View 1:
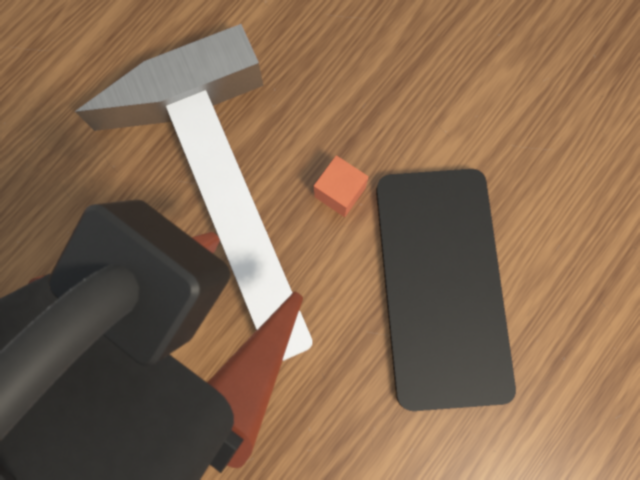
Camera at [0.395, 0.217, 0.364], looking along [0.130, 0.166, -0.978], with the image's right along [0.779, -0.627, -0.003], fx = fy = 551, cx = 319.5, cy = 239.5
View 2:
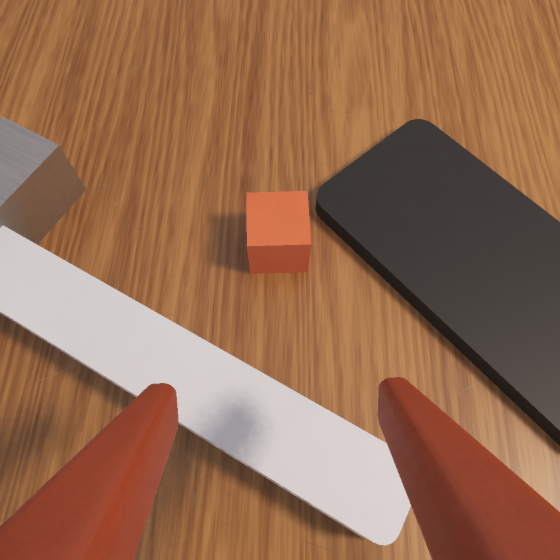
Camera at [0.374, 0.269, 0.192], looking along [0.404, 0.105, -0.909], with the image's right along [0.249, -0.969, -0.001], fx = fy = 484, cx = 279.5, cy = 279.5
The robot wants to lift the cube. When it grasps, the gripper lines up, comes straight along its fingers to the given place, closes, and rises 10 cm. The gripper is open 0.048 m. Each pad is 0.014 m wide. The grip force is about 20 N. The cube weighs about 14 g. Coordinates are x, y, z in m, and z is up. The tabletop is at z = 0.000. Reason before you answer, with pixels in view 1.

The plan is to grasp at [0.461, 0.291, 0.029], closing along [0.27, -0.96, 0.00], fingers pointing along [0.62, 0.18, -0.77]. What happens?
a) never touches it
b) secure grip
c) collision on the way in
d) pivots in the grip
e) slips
Open fingertips: [298, 178] and [360, 220]
Their height above the table: 0.029 m
Way in: clear.
Between the pads: nothing. They close 0.004 m short of it.
Answer: a
